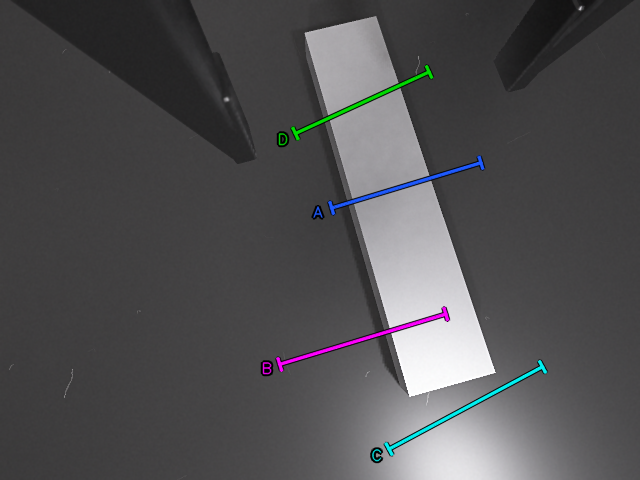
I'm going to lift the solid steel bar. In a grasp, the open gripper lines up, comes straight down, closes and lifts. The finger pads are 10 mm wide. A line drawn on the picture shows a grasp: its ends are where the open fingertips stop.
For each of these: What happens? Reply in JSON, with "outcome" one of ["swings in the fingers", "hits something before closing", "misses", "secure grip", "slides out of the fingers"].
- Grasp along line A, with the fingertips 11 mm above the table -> {"outcome": "secure grip"}
